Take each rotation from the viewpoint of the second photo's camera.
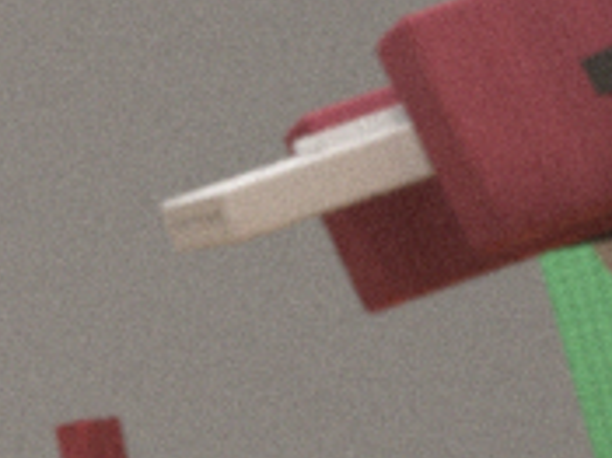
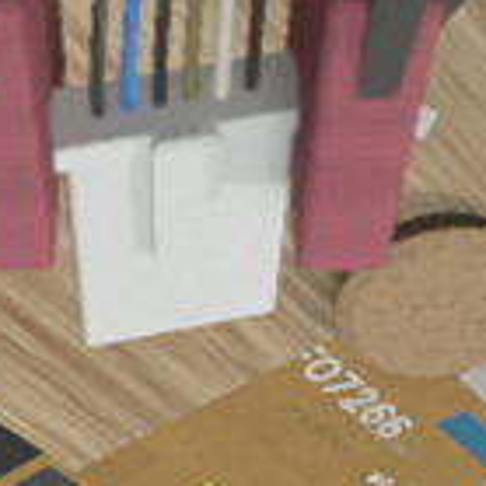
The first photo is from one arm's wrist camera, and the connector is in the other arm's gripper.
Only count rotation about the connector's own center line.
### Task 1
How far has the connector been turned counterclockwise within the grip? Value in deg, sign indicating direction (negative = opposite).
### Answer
+12.8
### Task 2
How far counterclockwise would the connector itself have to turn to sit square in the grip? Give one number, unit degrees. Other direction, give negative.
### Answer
-12.8
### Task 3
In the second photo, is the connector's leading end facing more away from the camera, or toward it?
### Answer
away
